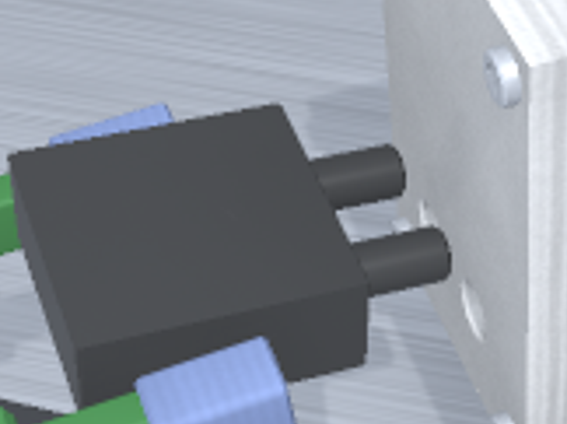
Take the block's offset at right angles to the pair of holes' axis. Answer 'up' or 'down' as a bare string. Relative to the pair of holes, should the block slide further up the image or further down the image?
down
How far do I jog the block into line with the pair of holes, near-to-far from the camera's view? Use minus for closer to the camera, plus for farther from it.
+9 mm
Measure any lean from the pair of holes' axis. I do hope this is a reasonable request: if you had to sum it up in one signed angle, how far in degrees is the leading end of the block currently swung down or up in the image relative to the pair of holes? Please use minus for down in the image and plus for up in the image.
-3.7°
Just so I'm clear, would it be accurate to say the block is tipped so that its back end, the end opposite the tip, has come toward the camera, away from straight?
Yes
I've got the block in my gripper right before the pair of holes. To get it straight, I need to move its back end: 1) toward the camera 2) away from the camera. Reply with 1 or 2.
2
